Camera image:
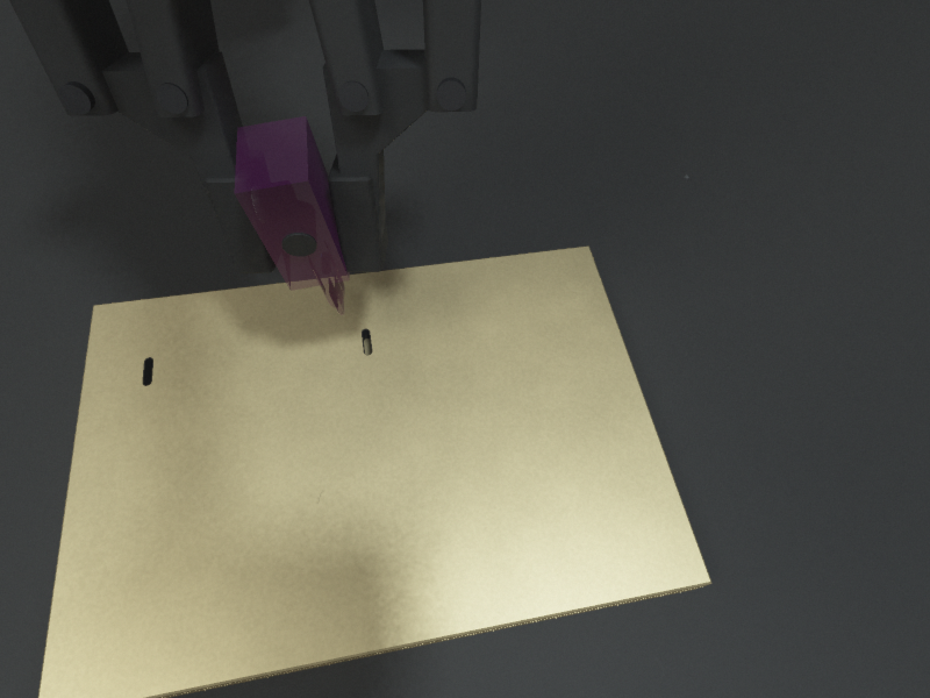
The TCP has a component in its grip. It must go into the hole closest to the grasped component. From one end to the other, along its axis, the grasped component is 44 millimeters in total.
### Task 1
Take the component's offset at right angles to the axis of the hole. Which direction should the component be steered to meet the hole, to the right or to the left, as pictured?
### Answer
It should be steered to the right.
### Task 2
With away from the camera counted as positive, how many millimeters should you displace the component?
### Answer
-4 mm
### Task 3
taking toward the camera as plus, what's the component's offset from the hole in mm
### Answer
-4 mm
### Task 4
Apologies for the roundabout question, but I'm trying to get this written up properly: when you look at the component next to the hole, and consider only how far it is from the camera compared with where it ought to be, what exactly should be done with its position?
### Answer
Move it closer to the camera
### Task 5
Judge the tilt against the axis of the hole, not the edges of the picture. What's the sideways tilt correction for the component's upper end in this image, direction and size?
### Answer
Right, 7°
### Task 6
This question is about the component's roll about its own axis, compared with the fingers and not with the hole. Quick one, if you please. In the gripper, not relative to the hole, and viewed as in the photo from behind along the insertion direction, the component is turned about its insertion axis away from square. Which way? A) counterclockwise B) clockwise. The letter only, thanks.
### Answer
A
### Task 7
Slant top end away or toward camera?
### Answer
toward
